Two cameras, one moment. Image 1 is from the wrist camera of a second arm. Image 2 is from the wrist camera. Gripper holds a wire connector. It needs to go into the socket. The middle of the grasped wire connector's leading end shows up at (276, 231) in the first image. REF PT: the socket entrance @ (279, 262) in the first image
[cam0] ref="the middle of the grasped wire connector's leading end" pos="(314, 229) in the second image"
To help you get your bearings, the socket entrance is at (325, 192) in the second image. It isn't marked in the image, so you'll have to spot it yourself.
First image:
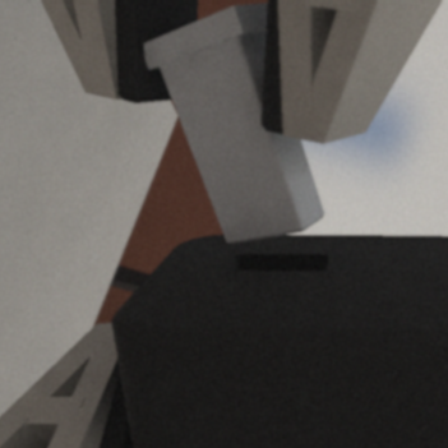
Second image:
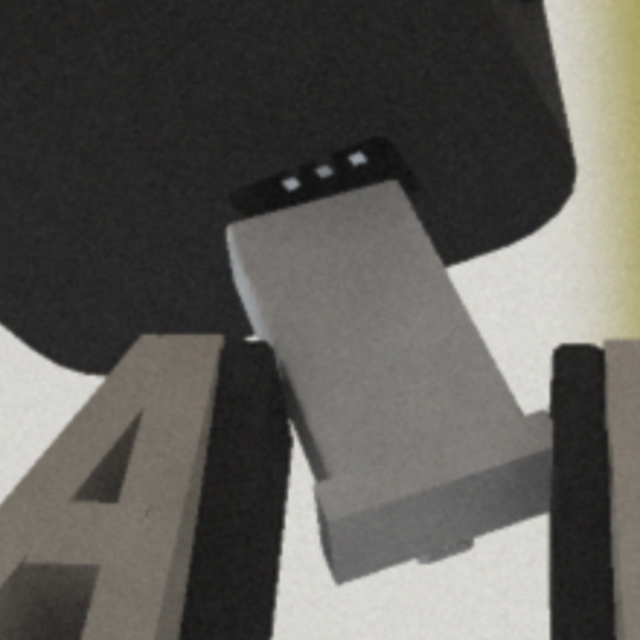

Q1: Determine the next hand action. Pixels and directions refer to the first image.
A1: Tilt the wire connector's rear end 16.0° to the right and 5.3° nearer to the camera, pivoting on its leading end. Turn it 24.7° anticlockwise, as seen from its rear end. Move the wire connector 1.3 mm further from the camera. Then push it straight in.
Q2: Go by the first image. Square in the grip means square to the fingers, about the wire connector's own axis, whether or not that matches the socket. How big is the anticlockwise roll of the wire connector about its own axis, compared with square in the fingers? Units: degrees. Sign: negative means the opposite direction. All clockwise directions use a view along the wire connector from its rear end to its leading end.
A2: -1.0
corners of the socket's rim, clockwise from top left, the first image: (236, 253), (329, 254), (326, 271), (226, 270)
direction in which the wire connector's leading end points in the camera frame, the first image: [0.28, 0.90, 0.34]
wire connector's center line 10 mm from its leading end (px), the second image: (381, 371)
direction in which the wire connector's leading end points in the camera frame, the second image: [-0.38, -0.68, 0.62]
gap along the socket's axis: 3.6 mm
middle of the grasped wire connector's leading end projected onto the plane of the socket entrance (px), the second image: (312, 177)
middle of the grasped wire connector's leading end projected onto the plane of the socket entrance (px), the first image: (278, 266)
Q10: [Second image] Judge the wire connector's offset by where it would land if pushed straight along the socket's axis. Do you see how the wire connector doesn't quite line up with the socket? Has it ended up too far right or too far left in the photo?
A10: It's ended up too far left.
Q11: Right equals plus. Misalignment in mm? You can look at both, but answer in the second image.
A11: -0.6 mm
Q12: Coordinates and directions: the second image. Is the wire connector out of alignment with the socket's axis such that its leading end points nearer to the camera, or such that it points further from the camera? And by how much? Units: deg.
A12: 5.1° further
